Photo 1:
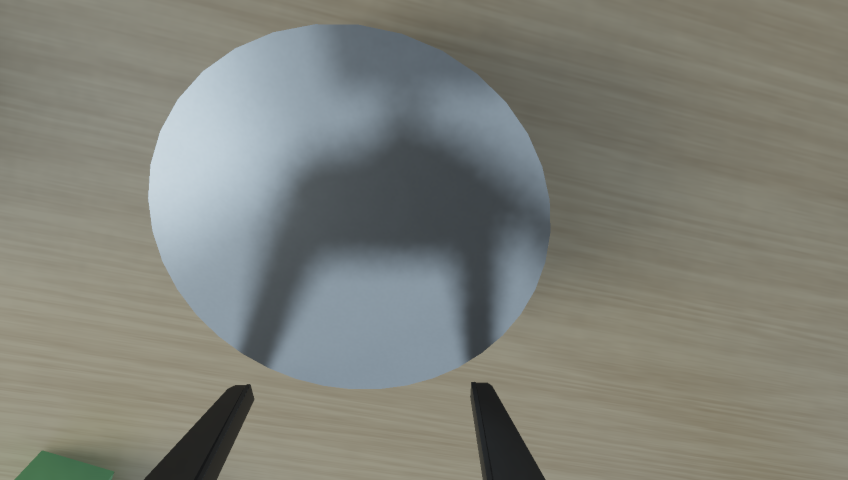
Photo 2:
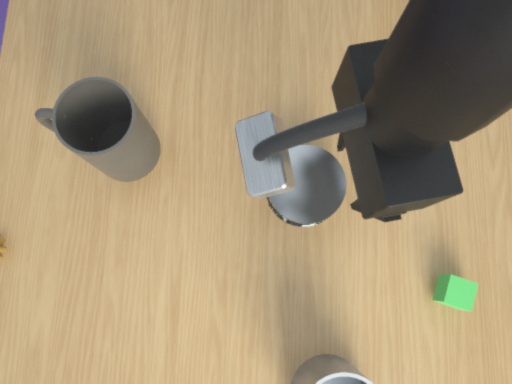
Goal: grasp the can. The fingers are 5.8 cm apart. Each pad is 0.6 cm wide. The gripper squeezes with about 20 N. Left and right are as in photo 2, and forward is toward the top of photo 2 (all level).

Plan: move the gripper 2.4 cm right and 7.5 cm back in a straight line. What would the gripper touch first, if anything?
Nothing
